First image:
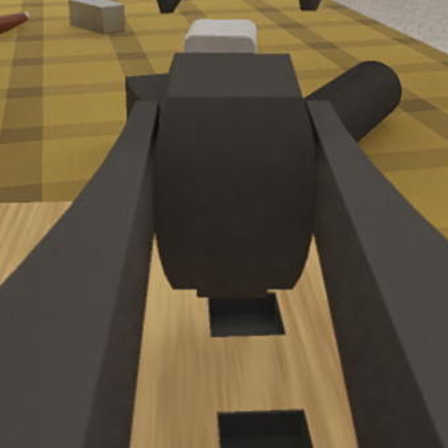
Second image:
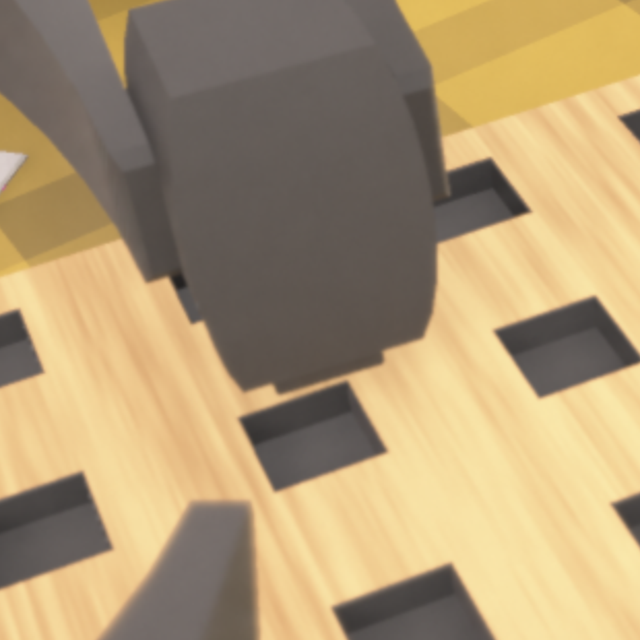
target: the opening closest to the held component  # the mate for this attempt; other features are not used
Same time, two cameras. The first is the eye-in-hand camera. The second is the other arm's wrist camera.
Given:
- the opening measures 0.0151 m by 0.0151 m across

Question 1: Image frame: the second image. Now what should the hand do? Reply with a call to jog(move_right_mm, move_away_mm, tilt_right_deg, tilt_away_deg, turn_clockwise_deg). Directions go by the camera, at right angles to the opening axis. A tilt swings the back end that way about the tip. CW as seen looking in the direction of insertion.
jog(-2.7, -3.4, 1, -4, -3)
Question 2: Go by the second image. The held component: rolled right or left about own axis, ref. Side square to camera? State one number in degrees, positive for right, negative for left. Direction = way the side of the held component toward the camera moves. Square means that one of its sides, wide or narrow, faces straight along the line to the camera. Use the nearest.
+9
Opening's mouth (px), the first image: (244, 313)
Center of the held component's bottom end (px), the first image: (230, 276)
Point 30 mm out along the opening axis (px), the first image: (247, 188)
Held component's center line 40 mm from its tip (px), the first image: (233, 100)
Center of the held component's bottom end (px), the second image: (316, 350)
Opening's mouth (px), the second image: (311, 434)
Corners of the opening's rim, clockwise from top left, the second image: (239, 418), (346, 381), (386, 451), (275, 490)
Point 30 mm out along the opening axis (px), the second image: (274, 253)
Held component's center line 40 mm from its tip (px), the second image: (257, 69)
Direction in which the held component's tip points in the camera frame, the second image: [0.11, 0.74, 0.67]
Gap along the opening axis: 11.0 mm
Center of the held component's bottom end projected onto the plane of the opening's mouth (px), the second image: (328, 413)
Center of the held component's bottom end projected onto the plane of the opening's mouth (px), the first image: (230, 321)
